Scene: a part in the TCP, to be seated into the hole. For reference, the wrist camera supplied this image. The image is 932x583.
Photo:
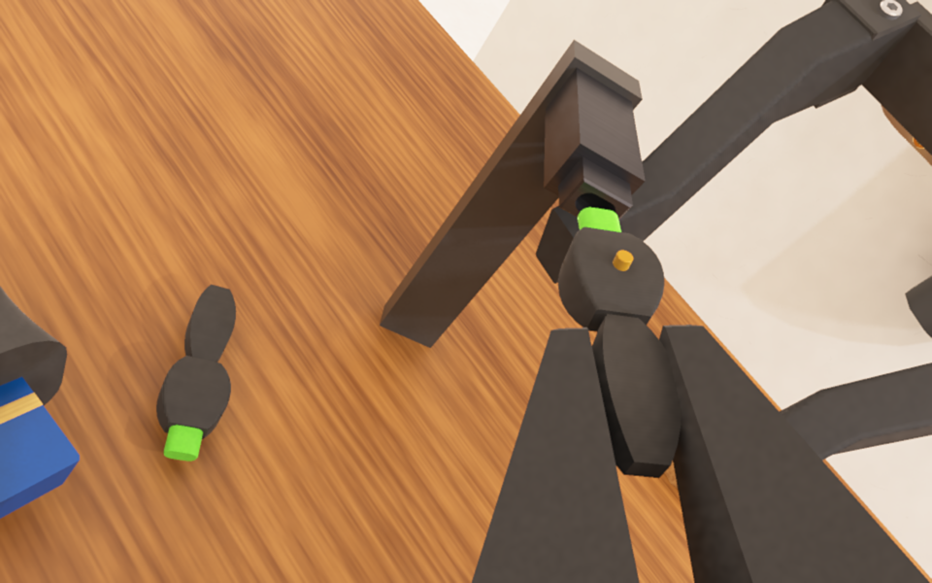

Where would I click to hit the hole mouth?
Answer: (595, 207)
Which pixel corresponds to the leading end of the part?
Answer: (597, 216)
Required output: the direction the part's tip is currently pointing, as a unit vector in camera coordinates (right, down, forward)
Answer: [0.00, -0.74, 0.67]
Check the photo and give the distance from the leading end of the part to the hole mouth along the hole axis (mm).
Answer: 4.9
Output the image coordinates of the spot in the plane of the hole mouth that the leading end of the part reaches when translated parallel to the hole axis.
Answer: (596, 200)
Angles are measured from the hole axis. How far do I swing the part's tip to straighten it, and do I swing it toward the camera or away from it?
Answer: 5°, away from the camera
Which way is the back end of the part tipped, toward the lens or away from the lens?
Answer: Away from the lens
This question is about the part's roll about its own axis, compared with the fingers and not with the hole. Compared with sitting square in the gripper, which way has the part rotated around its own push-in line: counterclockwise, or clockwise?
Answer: It has rotated clockwise, by 14 degrees.
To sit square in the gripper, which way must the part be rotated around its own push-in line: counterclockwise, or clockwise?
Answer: It must be rotated counterclockwise, by 14 degrees.
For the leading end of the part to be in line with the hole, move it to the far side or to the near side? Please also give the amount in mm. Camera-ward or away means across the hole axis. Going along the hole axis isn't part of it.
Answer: 1.6 mm to the far side
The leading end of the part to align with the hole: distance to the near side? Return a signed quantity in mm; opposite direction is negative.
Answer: -1.6
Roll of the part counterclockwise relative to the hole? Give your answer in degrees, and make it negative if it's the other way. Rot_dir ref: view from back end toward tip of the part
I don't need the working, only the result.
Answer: +18
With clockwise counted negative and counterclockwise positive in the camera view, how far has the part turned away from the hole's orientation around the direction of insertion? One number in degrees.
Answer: +18°
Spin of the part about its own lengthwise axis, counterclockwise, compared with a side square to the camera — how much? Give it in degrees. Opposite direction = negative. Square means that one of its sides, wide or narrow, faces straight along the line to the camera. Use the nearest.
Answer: -28
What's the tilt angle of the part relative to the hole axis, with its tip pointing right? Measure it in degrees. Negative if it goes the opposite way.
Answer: -5
